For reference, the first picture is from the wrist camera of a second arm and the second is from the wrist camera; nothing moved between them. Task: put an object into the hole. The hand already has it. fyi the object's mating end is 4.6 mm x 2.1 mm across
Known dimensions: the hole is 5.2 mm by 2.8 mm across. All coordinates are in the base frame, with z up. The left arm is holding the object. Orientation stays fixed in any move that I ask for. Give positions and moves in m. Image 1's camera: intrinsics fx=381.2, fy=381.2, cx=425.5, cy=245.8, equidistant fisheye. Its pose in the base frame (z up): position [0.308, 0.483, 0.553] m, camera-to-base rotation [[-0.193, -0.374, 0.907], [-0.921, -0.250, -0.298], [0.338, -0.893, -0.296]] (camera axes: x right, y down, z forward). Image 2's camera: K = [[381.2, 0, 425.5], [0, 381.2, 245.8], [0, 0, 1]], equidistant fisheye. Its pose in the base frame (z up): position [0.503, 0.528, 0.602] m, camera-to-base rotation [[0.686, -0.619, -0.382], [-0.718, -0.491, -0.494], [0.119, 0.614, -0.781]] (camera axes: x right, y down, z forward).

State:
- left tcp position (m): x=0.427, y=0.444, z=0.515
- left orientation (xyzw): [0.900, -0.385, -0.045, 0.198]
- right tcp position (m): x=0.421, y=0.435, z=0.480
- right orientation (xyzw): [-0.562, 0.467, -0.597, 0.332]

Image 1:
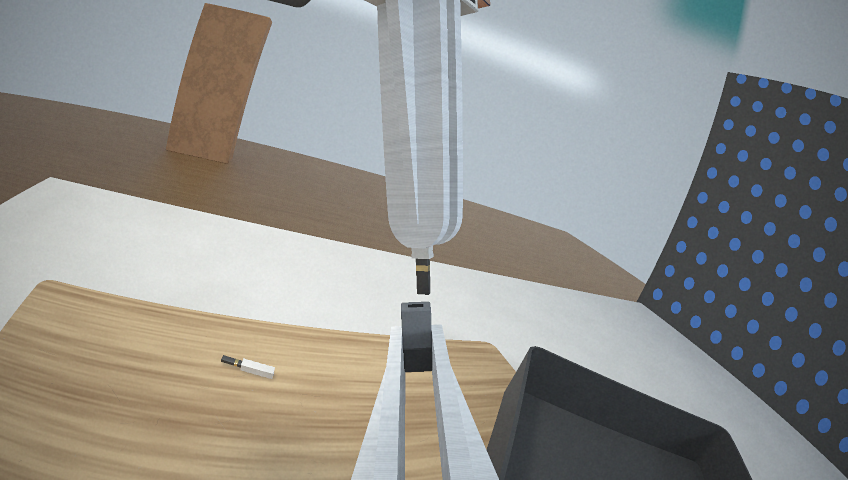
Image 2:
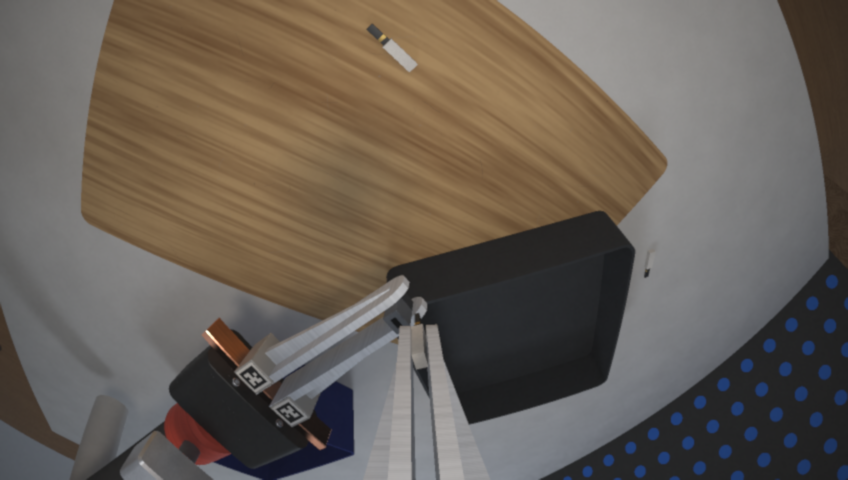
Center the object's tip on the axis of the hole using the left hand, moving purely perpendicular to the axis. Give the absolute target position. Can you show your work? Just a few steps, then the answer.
Now at x=0.427, y=0.444, z=0.515
Move by x=-0.008, y=0.005, z=0.000
x: 0.427 - 0.008 = 0.419
y: 0.444 + 0.005 = 0.449
z: 0.515 + 0.000 = 0.515
Answer: x=0.419, y=0.449, z=0.515
